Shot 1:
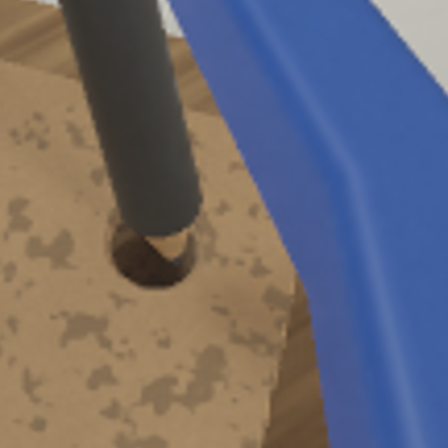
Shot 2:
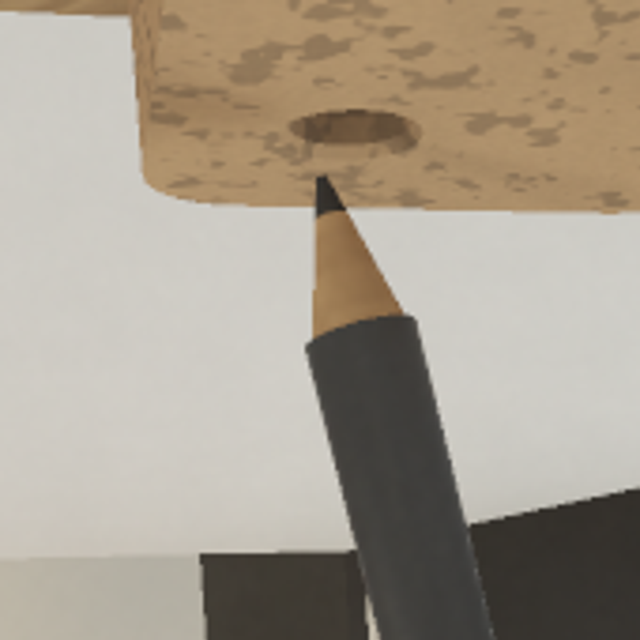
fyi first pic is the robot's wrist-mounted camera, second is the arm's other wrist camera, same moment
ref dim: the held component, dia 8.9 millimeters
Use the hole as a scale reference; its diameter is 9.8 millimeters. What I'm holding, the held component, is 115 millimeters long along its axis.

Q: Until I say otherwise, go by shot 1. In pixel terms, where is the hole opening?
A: [154, 244]

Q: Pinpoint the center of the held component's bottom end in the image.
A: [175, 262]

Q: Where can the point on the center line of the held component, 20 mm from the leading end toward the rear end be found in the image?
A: [147, 151]

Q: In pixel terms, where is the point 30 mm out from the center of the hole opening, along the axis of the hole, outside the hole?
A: [169, 72]

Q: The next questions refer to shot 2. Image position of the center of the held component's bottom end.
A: [321, 178]

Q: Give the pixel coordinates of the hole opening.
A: [350, 136]

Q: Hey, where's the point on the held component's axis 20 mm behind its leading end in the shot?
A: [387, 443]

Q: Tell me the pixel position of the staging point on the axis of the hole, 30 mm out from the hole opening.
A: [371, 528]

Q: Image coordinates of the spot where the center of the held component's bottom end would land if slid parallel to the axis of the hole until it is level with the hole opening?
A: [317, 115]

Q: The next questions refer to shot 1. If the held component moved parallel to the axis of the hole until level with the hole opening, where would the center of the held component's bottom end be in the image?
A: [173, 285]

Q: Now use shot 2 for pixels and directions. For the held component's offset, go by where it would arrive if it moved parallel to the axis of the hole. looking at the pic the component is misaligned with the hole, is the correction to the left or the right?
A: to the right

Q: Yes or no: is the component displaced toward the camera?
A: Yes

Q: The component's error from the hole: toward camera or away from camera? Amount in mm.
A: Toward camera, 4.8 mm.

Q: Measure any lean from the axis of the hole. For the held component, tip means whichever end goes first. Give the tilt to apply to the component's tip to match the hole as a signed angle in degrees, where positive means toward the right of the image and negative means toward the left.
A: +11°

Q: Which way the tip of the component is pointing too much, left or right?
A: It points too much to the left.
